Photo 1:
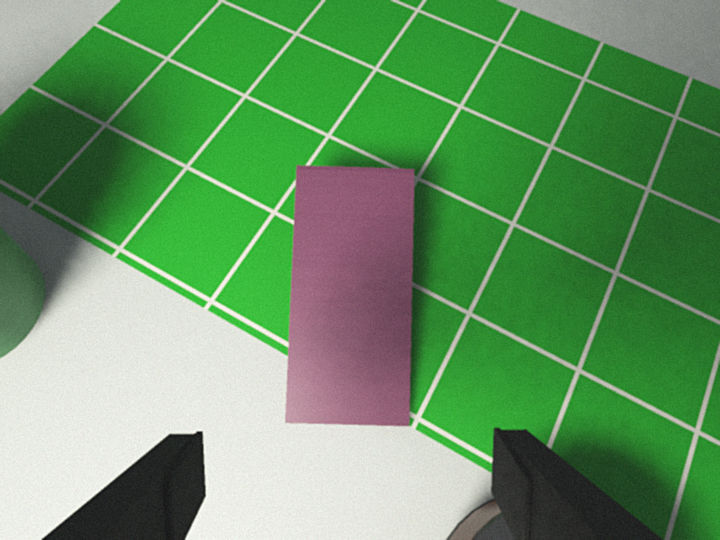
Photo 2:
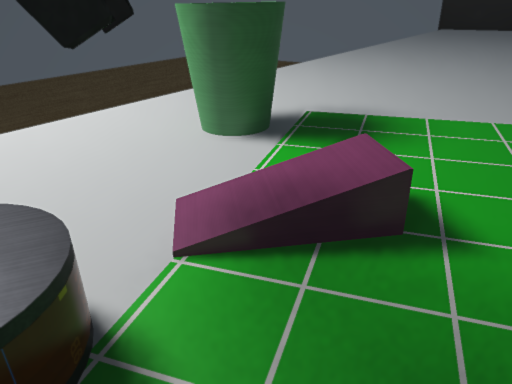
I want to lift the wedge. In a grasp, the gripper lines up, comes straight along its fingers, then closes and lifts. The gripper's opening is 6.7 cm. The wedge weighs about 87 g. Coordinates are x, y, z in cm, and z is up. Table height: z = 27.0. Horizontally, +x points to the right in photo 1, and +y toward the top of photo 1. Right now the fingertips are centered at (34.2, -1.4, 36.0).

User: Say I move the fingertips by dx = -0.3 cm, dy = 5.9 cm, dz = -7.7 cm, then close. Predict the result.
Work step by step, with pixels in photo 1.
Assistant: Open fingertips: (265, 314) and (423, 313)
Their height above the table: 1.3 cm
Way in: clear.
The fingers overlap it by 0.5 cm from their tips.
Width at the pads: 5.1 cm
Once gripped, the pads press on it head-on.
Weight: about 87 g
Center of mass: (352, 266)
The pads can hold that.
Answer: It's held firmly, and lifts cleanly.

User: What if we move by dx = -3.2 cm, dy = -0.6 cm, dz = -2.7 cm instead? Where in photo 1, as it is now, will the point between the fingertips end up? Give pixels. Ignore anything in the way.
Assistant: (235, 484)

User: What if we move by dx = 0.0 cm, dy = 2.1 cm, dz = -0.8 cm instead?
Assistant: (350, 375)

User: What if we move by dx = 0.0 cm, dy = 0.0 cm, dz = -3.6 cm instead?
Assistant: (349, 462)
